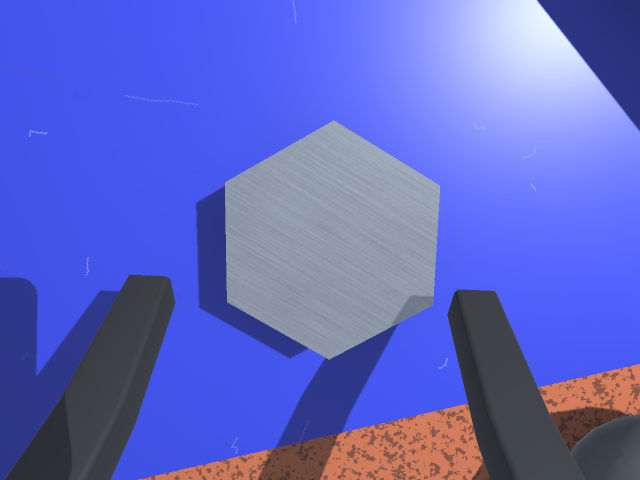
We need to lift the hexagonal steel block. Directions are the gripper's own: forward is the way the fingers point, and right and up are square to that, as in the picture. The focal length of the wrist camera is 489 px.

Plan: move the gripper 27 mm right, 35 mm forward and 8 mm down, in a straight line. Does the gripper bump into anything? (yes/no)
yes
